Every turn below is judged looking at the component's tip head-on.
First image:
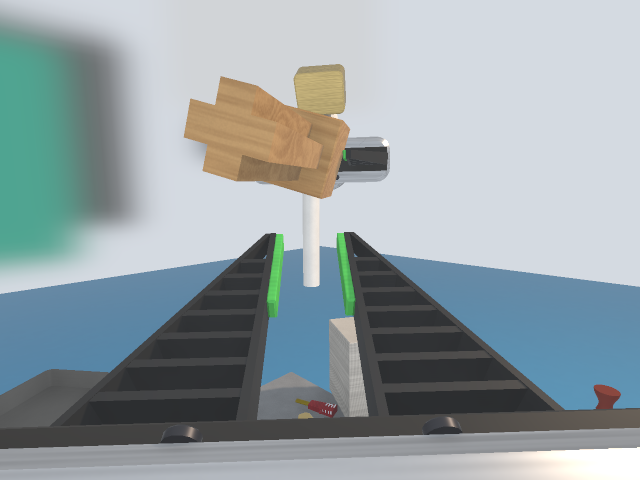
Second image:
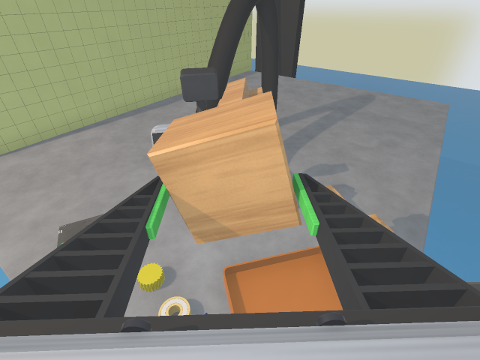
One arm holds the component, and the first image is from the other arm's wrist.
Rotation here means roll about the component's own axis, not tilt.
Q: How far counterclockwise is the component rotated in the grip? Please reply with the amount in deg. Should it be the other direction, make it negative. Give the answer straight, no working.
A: -17
